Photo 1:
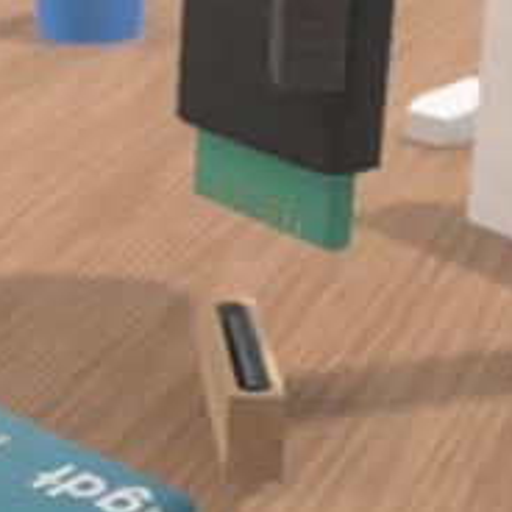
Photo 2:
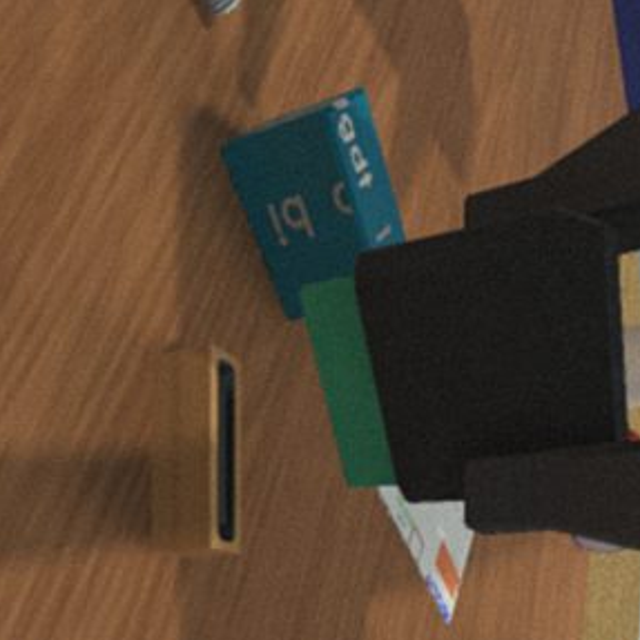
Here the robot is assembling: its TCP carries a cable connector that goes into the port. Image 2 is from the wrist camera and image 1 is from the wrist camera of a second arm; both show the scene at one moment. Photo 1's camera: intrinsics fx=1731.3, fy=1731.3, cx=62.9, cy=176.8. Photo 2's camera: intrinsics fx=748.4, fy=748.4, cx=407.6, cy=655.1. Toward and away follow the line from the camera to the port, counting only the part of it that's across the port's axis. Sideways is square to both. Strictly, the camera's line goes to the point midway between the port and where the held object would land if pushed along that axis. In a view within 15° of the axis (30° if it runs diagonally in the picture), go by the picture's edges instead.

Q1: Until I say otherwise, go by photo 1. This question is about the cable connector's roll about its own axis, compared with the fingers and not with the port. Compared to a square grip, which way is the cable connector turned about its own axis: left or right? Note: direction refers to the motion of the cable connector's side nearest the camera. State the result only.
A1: Right
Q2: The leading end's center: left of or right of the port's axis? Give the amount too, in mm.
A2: 2.7 mm right
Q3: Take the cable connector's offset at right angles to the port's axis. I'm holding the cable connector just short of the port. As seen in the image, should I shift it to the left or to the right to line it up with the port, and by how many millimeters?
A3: To the left, 2.7 mm
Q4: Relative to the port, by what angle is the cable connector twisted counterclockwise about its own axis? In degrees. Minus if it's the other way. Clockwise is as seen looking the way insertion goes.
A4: 31
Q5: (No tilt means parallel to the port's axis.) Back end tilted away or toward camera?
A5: away
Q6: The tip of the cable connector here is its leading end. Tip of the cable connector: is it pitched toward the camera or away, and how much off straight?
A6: Toward, 3°
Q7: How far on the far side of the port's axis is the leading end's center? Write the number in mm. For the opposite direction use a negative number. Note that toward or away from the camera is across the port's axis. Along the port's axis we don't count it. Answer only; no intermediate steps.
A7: -5.6
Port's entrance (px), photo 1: (242, 344)
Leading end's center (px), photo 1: (267, 218)
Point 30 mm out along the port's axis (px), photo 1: (250, 139)
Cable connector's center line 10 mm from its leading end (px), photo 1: (273, 144)
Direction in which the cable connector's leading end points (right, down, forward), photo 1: [-0.03, 0.96, 0.28]
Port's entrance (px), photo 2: (226, 451)
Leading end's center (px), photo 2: (330, 392)
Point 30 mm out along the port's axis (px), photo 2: (389, 427)
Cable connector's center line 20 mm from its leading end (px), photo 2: (452, 376)
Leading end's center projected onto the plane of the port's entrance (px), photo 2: (218, 411)
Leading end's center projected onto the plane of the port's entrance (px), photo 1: (261, 362)
